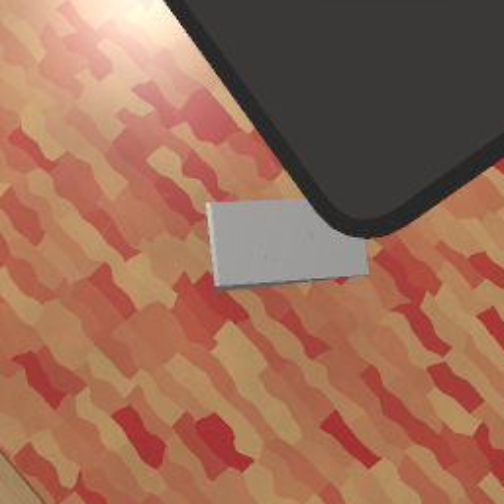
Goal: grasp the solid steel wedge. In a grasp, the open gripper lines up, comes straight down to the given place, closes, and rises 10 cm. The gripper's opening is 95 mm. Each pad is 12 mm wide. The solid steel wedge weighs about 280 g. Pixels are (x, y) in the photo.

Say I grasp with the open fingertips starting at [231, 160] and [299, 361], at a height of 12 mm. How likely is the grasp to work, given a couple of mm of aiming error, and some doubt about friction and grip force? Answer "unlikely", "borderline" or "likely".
likely
